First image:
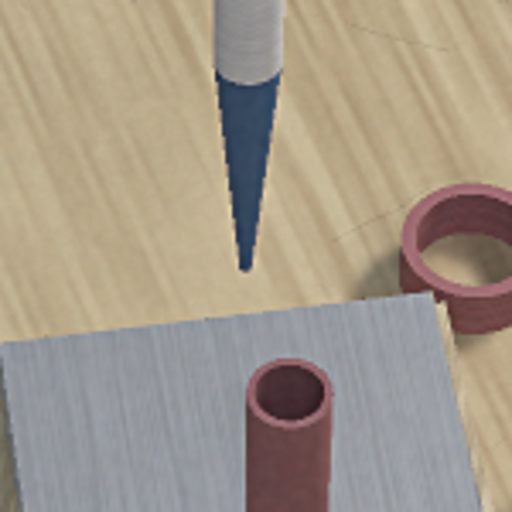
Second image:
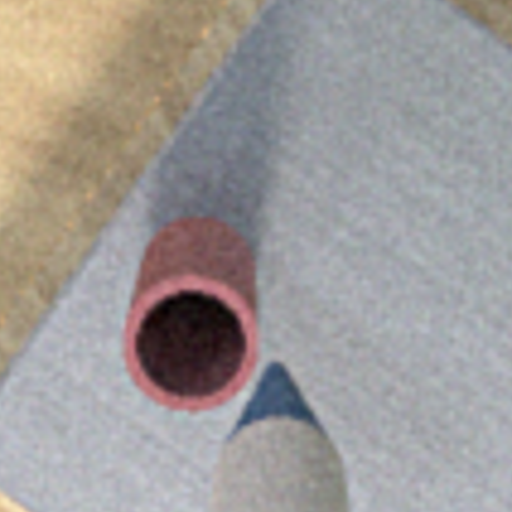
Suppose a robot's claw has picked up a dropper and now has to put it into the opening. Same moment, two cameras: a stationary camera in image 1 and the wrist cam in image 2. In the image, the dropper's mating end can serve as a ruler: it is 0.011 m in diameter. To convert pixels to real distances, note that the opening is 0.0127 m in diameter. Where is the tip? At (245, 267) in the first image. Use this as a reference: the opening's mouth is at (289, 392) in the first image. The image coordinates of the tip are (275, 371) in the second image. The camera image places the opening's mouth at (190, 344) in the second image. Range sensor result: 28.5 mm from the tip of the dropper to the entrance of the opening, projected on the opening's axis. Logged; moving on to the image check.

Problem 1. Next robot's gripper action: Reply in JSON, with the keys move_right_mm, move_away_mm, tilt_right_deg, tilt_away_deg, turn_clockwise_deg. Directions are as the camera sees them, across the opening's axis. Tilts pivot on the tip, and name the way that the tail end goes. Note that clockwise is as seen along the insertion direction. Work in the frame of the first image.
{"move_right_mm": 8.1, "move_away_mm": -5.1, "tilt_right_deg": 0, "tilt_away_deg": 0, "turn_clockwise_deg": 0}
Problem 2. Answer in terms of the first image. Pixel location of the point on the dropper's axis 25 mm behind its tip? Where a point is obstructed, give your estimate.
(246, 171)
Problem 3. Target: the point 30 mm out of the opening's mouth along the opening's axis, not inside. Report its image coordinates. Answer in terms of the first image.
(292, 285)
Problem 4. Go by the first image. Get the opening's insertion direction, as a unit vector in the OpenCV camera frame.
[-0.03, 0.50, 0.87]
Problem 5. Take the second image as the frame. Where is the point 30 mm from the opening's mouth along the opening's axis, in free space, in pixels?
(185, 394)
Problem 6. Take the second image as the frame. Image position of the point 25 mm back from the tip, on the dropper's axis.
(277, 418)
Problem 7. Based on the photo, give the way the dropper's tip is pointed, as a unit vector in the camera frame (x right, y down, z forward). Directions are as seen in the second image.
[0.00, -0.17, 0.98]
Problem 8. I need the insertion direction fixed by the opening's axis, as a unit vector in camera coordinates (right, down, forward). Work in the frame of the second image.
[-0.01, -0.17, 0.98]
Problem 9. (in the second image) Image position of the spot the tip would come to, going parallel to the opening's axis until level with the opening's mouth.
(272, 326)
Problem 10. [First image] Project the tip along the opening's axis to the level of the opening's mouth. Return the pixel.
(245, 369)
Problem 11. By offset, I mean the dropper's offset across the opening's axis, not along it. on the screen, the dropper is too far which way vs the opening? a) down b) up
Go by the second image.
b
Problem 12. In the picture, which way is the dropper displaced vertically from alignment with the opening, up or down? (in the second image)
Up
